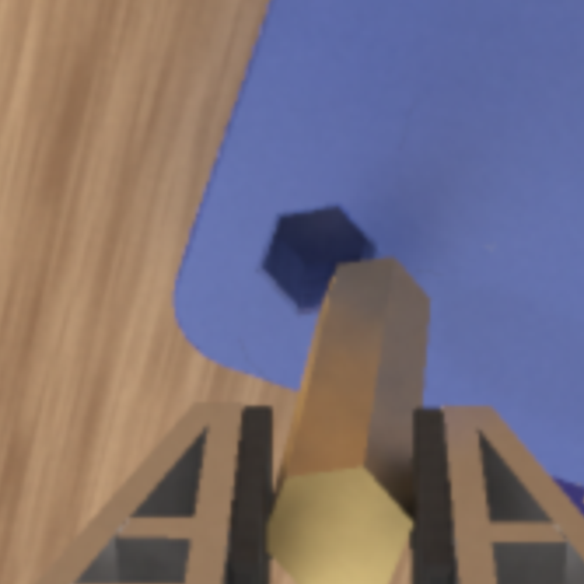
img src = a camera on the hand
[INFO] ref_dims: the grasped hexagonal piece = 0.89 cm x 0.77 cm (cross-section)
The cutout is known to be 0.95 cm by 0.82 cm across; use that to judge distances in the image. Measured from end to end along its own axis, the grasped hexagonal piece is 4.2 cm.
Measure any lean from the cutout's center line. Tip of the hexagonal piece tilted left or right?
Right

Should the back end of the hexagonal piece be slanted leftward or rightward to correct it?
It should be slanted rightward.

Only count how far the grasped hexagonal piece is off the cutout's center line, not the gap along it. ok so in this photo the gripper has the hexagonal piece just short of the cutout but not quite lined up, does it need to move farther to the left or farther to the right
farther to the left

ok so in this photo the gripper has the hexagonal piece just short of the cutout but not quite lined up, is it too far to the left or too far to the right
too far to the right

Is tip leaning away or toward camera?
away

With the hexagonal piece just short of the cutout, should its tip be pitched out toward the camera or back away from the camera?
Out toward the camera

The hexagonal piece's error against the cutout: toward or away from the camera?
Away

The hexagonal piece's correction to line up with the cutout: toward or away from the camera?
Toward
